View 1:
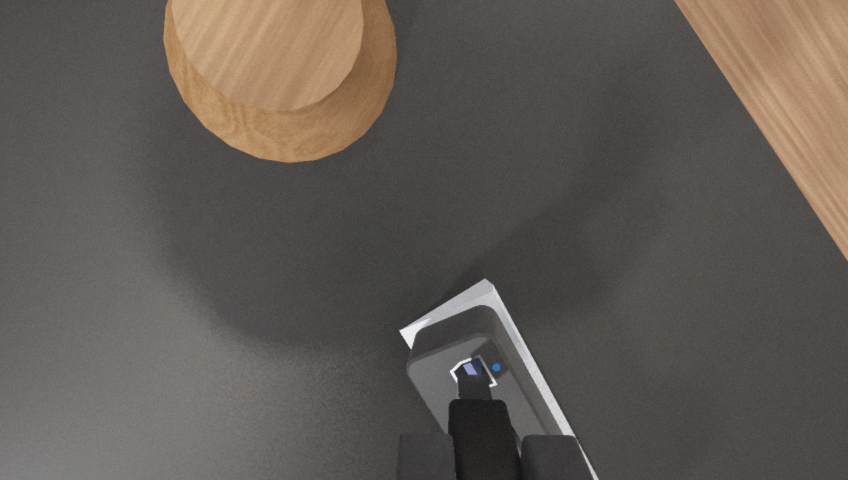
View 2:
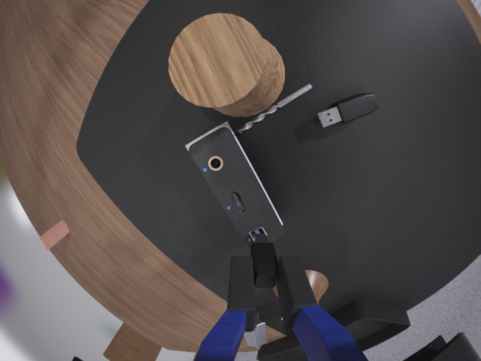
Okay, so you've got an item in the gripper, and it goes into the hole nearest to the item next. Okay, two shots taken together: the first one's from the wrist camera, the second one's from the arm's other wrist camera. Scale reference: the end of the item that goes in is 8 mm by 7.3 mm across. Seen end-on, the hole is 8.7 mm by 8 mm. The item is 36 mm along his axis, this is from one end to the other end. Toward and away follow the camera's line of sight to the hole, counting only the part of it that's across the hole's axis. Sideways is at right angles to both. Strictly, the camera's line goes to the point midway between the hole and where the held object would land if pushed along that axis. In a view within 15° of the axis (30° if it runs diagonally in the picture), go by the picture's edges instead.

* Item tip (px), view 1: (471, 387)
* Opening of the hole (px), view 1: (472, 375)
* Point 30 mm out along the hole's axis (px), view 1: (467, 469)
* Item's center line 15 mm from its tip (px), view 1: (477, 429)
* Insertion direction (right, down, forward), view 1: [0.13, -0.35, 0.93]
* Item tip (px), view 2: (260, 238)
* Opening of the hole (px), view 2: (258, 234)
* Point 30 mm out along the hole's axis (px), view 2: (270, 263)
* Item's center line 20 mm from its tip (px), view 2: (263, 259)
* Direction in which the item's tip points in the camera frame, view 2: [0.01, -0.29, 0.96]
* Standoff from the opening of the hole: 4.9 mm
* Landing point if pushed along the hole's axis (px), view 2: (258, 234)
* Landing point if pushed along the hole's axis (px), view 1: (472, 375)

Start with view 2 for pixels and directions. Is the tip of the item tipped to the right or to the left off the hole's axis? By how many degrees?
8 degrees right

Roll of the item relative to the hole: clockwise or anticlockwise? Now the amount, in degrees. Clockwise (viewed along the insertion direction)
29 degrees clockwise

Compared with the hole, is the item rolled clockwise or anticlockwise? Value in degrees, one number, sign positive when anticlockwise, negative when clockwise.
-29

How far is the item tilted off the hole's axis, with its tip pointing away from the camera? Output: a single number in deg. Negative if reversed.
-1

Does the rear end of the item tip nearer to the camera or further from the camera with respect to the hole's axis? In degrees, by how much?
1 degree further
